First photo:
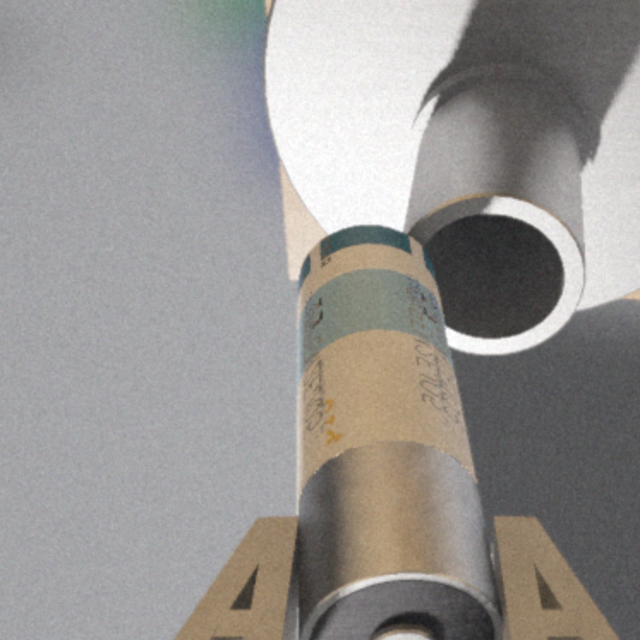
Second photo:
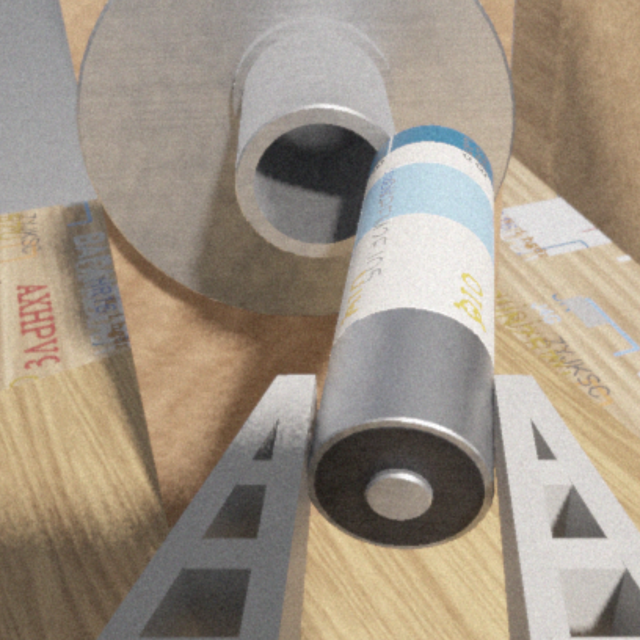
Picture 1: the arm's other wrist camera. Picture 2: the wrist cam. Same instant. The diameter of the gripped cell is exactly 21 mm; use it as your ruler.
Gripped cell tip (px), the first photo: (366, 284)
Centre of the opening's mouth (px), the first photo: (489, 279)
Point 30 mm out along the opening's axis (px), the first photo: (480, 407)
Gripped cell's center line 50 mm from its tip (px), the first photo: (389, 509)
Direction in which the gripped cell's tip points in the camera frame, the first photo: [-0.07, -0.64, 0.76]
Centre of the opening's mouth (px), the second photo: (321, 186)
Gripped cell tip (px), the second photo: (431, 180)
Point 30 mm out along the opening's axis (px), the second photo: (327, 279)
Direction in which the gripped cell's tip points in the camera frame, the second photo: [0.07, -0.60, 0.80]
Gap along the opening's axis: 1.9 mm
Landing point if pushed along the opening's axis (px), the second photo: (429, 176)
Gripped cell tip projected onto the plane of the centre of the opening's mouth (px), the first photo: (368, 277)
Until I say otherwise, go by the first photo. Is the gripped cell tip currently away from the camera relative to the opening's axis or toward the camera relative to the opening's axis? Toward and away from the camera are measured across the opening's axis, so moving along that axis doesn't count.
Away
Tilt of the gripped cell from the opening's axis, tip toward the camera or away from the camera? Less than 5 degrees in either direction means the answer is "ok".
ok
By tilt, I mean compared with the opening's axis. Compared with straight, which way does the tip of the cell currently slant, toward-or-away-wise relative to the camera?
Away from the camera
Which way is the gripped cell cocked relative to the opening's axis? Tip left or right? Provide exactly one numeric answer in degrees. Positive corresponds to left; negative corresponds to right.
10
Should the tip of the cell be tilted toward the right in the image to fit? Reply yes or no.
yes
